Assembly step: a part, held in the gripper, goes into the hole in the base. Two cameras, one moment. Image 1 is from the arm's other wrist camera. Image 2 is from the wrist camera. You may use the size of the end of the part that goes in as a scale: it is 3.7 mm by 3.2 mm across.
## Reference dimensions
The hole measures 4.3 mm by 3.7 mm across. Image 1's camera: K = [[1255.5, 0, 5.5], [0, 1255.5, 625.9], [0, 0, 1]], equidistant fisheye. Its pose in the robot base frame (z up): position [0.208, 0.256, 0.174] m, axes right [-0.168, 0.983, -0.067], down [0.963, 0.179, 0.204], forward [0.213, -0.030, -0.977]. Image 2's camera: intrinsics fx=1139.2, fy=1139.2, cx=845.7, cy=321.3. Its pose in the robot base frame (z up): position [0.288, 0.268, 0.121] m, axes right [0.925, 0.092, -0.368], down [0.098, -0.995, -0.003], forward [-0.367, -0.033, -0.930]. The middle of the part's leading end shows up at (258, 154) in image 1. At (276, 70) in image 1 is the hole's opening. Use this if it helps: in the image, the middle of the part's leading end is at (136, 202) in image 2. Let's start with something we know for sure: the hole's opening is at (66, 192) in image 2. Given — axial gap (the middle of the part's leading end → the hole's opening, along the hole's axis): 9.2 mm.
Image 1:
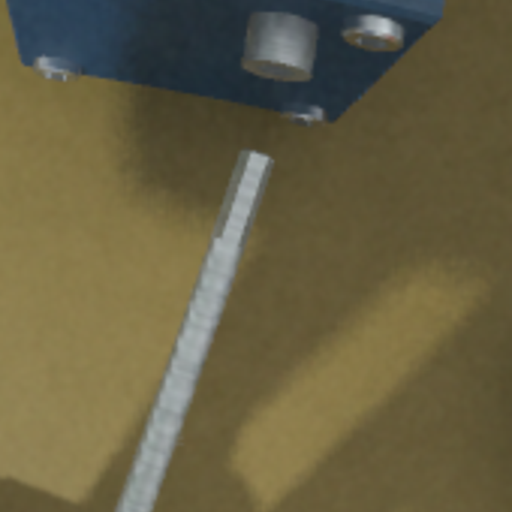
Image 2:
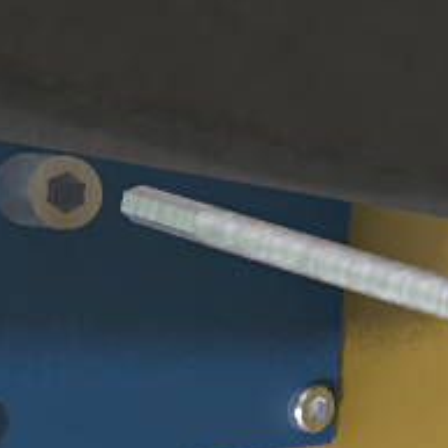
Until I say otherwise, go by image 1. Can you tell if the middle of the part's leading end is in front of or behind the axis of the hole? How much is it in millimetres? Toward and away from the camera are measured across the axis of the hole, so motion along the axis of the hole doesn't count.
behind, 1 mm
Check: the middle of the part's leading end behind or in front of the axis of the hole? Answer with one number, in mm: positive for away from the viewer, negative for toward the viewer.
+1
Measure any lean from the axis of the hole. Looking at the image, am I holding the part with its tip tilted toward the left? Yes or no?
No
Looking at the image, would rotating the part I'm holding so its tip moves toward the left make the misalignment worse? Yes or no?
No
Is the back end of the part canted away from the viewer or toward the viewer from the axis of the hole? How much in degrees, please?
away, 1°
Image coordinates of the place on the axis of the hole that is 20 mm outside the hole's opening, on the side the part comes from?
(245, 254)
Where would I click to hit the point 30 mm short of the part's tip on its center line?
(164, 423)
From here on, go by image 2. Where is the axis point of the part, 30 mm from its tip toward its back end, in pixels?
(375, 276)
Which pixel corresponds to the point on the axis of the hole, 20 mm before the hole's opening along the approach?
(211, 204)
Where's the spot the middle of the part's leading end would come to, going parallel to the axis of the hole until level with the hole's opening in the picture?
(72, 197)
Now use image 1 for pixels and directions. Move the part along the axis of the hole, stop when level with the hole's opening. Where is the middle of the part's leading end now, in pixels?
(271, 71)
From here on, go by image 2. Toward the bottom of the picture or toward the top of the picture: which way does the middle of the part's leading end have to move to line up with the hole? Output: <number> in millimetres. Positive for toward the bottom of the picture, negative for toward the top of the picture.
0
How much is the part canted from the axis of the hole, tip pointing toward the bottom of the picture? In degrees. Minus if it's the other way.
-9
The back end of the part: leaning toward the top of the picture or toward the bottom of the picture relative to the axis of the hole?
down
